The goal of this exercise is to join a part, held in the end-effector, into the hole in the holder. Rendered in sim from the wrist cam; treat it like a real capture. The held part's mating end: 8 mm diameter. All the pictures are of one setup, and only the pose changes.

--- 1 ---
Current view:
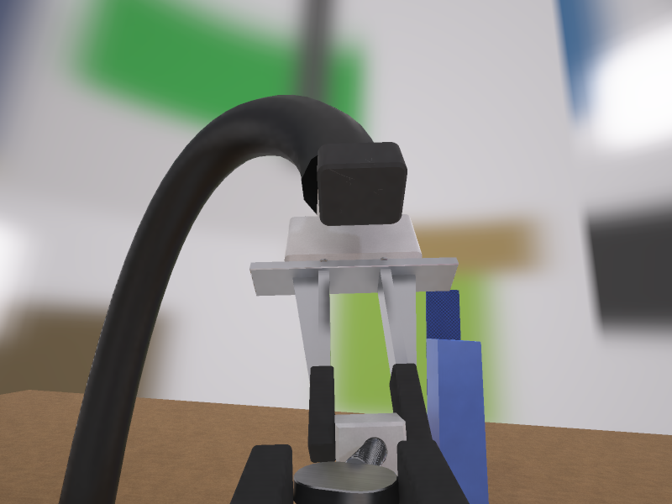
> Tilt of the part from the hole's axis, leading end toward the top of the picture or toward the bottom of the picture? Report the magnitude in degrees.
up, 2°
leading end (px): (375, 451)
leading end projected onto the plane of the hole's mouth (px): (373, 446)

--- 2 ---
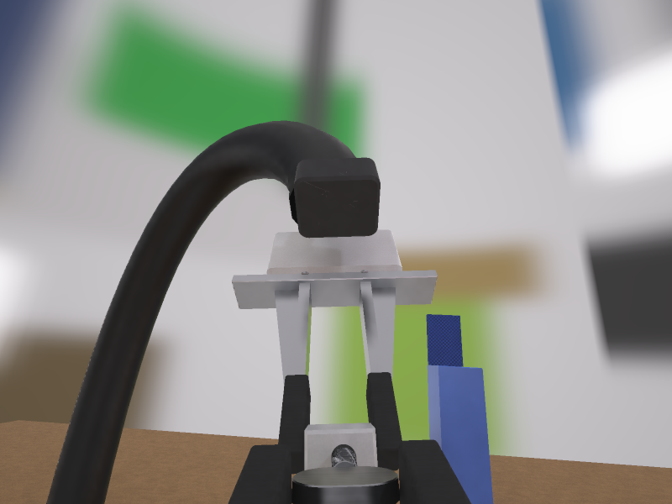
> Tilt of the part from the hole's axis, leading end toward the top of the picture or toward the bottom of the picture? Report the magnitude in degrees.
0°
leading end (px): (344, 460)
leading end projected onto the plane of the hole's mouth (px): (343, 458)

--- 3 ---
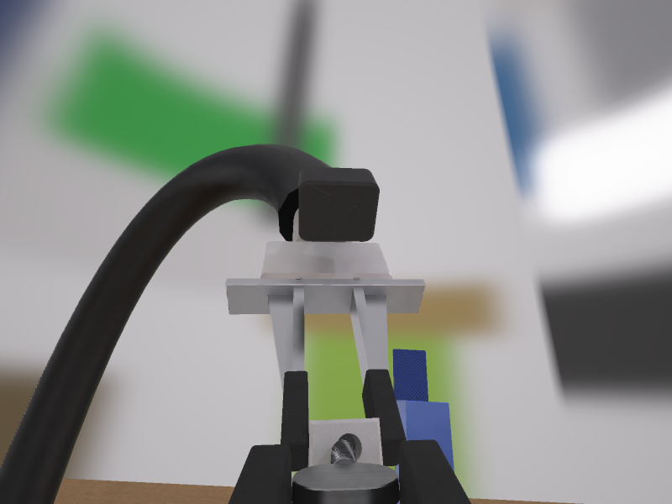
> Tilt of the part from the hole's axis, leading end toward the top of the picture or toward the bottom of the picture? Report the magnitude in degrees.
up, 10°
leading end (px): (342, 452)
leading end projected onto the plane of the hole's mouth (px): (342, 451)

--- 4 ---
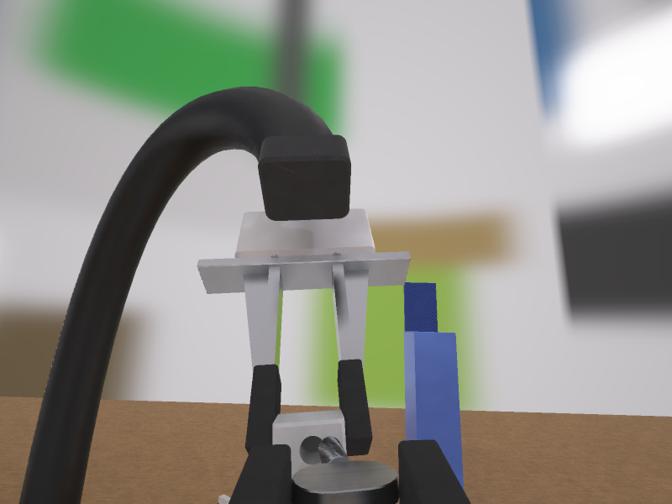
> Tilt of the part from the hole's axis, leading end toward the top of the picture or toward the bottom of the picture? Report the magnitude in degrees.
up, 1°
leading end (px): (329, 448)
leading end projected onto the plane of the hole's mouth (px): (329, 446)

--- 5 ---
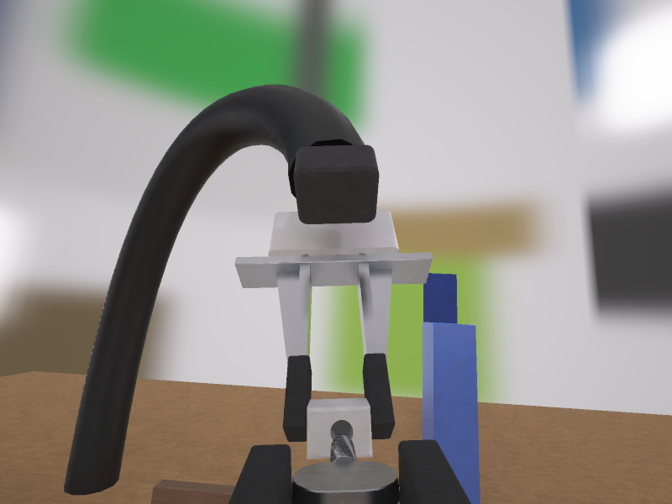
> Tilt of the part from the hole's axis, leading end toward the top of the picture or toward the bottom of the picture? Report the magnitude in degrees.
0°
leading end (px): (342, 447)
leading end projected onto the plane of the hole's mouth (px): (341, 432)

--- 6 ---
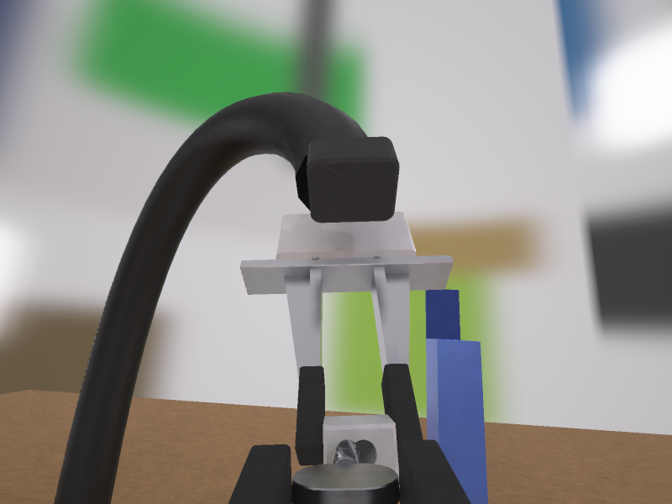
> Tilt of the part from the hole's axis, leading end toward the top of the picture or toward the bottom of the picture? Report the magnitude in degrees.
0°
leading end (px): (347, 452)
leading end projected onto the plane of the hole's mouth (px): (347, 451)

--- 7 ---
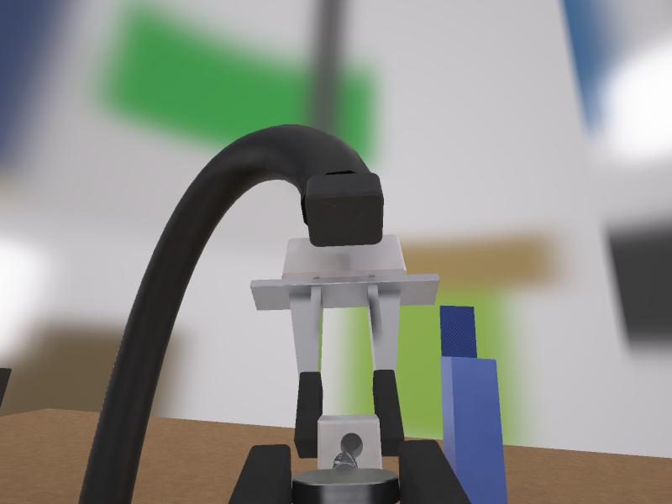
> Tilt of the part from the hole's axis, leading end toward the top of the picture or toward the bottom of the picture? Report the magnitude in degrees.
down, 4°
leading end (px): (345, 465)
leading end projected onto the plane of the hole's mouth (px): (345, 450)

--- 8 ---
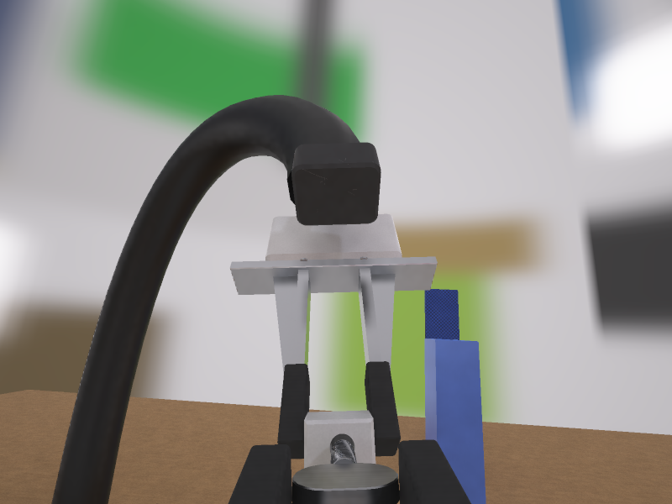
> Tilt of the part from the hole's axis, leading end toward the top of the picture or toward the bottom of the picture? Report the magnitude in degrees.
0°
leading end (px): (342, 452)
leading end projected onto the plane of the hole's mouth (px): (342, 447)
